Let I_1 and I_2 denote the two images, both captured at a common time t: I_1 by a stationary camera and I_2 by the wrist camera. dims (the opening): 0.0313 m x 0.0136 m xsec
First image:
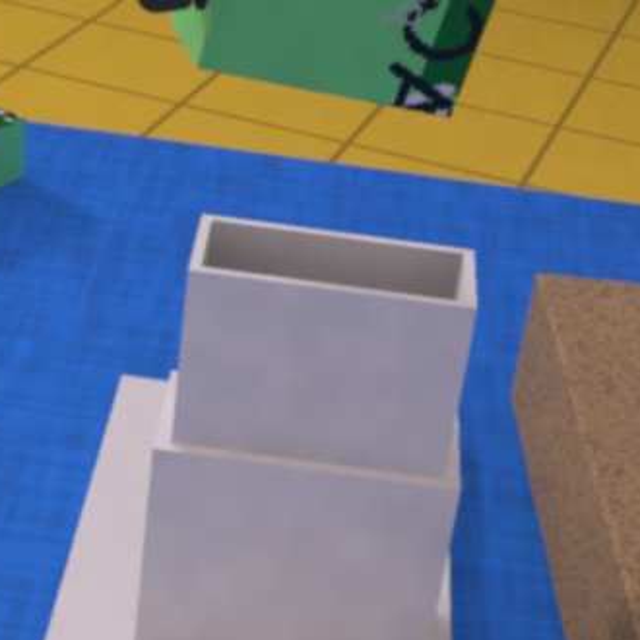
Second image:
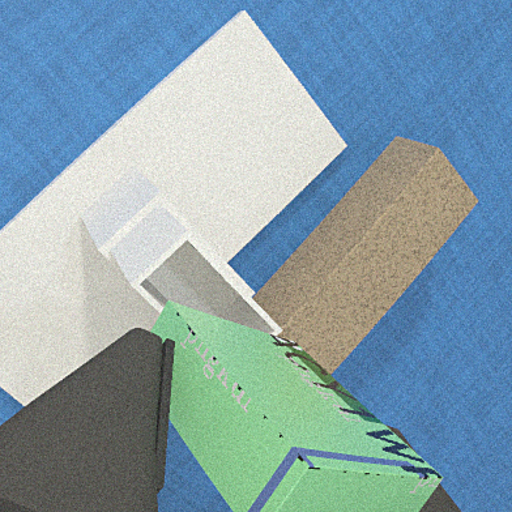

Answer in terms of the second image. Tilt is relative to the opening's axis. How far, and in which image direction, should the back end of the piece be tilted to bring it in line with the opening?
7° to the left

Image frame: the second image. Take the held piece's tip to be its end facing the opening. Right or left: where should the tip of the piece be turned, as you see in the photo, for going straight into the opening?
right

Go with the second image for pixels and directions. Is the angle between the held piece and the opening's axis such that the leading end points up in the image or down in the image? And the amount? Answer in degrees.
up, 8 deg

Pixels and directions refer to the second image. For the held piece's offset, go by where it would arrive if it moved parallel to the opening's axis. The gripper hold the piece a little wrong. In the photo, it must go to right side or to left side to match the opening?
Right side

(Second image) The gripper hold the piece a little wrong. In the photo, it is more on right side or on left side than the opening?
Left side

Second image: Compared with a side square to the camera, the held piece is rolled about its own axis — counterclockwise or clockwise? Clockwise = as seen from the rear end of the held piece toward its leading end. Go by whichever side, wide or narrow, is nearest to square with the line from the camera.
counterclockwise

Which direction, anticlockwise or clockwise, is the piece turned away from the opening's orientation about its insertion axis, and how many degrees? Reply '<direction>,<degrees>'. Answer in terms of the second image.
anticlockwise,20

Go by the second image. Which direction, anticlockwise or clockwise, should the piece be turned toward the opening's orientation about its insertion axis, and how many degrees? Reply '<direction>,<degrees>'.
clockwise,20

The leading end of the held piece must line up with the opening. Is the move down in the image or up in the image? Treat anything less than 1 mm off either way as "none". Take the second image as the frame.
down

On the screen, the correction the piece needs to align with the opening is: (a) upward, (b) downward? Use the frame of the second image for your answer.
(b) downward
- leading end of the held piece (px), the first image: [310, 70]
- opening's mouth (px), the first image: [335, 259]
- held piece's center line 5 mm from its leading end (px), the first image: [324, 28]
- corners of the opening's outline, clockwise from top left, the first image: [211, 219], [463, 253], [465, 302], [200, 266]
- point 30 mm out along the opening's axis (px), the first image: [371, 16]
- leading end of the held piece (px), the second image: [218, 352]
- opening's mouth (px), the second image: [210, 309]
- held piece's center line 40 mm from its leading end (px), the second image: [348, 496]
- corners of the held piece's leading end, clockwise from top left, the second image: [167, 299], [295, 341], [261, 395], [132, 362]
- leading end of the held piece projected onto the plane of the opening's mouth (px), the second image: [181, 302]
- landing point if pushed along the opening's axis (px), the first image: [284, 265]
